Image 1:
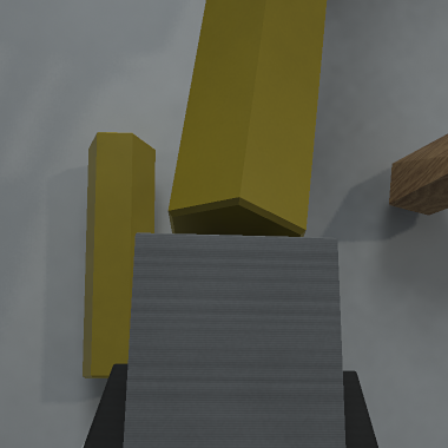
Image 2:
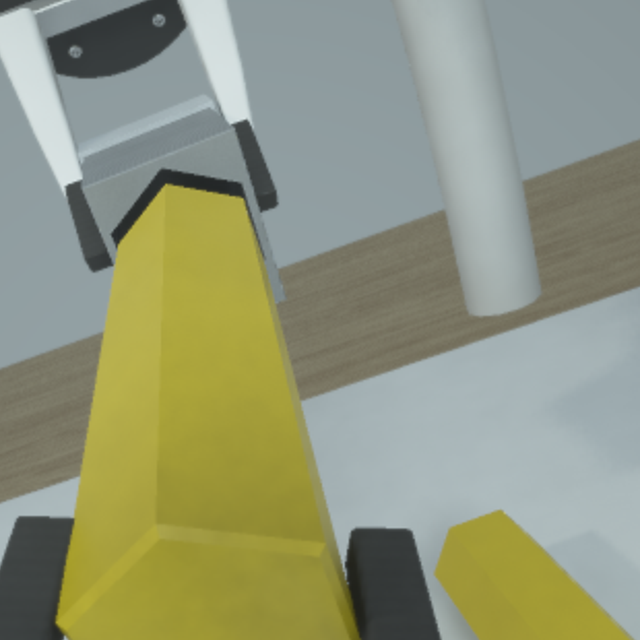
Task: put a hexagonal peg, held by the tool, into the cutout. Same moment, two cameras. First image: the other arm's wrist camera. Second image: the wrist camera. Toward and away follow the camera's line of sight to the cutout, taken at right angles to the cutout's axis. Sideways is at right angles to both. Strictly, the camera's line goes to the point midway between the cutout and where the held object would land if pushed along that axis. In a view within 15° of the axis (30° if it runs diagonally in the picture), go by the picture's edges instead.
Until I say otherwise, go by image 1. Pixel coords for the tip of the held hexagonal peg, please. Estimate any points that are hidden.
[235, 244]
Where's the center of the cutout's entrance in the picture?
[235, 276]
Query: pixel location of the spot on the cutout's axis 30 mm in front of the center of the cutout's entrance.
[235, 177]
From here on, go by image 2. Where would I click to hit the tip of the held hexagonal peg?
[193, 255]
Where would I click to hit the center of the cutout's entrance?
[189, 247]
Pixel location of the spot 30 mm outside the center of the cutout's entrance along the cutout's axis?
[202, 277]
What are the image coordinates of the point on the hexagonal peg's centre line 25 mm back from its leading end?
[195, 290]
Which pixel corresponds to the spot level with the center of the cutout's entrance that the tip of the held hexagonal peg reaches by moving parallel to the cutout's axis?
[189, 246]
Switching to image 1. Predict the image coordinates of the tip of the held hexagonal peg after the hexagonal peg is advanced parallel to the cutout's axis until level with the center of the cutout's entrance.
[234, 276]
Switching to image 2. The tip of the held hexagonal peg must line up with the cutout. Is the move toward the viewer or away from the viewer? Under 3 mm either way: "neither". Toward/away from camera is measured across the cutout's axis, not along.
neither
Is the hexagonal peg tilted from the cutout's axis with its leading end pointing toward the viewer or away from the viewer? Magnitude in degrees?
3° toward
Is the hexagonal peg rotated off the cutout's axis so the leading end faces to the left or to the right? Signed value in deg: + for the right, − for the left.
7
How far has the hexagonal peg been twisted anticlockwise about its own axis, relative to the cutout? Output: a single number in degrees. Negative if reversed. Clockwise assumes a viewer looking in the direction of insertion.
1
